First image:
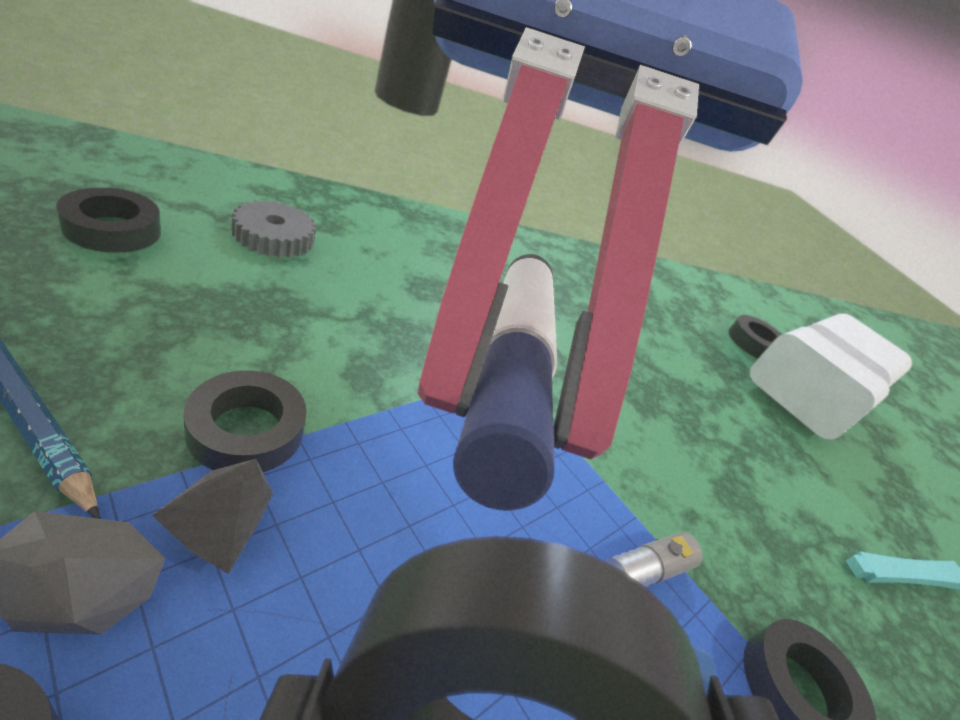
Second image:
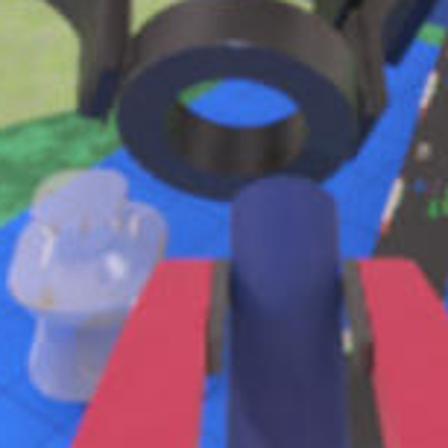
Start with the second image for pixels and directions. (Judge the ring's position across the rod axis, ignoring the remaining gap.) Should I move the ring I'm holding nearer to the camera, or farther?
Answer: I should move it nearer.
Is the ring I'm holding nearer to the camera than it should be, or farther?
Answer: It's farther than it should be.
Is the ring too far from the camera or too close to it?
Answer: Too far from the camera, by 9.8 mm.
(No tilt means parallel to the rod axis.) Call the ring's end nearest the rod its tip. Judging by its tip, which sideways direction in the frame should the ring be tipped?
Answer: Right
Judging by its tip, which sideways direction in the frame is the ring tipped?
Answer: Left
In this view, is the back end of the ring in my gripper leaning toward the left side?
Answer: No
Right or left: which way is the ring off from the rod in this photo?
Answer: It's off to the left.
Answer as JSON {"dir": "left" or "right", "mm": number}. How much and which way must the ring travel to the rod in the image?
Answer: {"dir": "right", "mm": 7.3}
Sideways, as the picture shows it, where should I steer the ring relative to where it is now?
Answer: Further right
